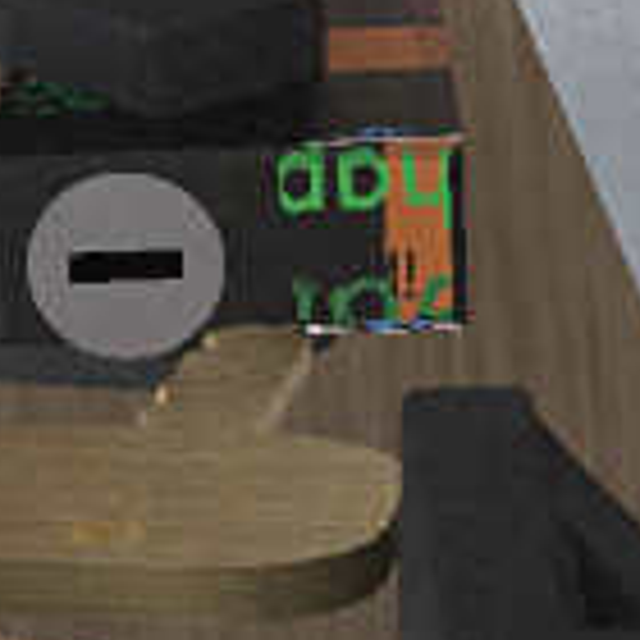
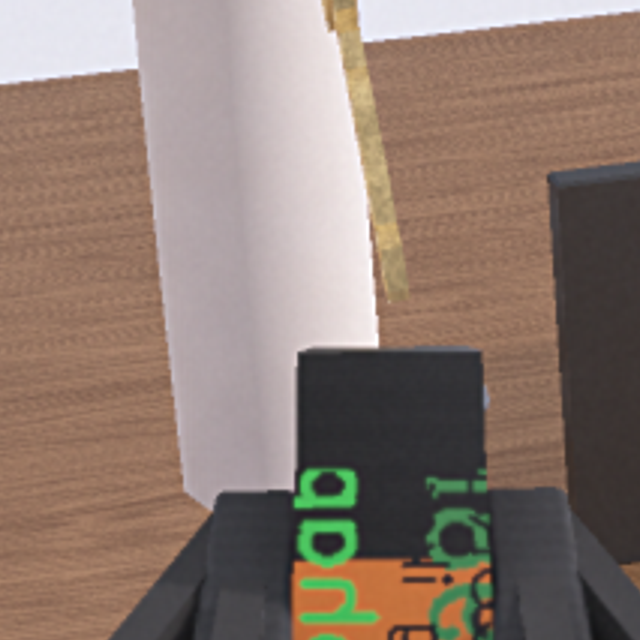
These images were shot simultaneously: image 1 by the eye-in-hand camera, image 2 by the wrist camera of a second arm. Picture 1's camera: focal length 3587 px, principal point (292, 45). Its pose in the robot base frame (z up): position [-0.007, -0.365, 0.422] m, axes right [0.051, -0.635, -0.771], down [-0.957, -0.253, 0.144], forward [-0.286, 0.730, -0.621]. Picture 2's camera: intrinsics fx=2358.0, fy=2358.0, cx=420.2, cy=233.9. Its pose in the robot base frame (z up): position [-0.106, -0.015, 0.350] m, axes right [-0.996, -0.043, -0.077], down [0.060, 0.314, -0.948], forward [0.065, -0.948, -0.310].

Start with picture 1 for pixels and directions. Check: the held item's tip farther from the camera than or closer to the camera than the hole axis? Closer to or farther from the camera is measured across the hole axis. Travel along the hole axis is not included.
Closer
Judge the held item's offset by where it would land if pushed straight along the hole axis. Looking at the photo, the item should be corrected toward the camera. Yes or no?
No
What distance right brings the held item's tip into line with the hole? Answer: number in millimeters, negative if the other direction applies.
-9
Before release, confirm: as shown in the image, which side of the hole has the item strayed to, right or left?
Right
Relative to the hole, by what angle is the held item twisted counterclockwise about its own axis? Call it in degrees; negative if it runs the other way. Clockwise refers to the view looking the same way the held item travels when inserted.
-2
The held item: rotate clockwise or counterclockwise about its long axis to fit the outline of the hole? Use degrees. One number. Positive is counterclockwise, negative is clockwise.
2
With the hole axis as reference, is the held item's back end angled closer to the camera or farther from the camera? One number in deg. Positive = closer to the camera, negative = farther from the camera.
8
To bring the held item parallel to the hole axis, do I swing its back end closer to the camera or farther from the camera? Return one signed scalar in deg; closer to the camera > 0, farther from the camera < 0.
-8
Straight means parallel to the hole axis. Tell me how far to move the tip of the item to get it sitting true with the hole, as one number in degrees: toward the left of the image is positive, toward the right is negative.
9°
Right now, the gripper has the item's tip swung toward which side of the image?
Right
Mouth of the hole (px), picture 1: (125, 265)
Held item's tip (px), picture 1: (260, 339)
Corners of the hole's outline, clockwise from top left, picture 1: (67, 252), (182, 248), (184, 278), (69, 283)
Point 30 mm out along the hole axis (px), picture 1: (104, 439)
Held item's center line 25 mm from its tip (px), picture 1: (194, 431)
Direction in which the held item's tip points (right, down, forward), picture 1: [0.14, -0.13, 0.98]
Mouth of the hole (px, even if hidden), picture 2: (402, 401)
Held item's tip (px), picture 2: (398, 296)
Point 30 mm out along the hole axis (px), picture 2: (398, 87)
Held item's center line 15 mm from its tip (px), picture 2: (368, 138)
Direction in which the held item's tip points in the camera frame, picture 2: [0.18, 0.90, -0.41]
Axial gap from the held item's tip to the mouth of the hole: 15 mm
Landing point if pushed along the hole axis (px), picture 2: (400, 456)
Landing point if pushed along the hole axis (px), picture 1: (262, 258)
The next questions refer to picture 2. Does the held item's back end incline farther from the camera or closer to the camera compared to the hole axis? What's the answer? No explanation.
Closer
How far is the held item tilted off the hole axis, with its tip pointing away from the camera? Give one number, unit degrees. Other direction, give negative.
8
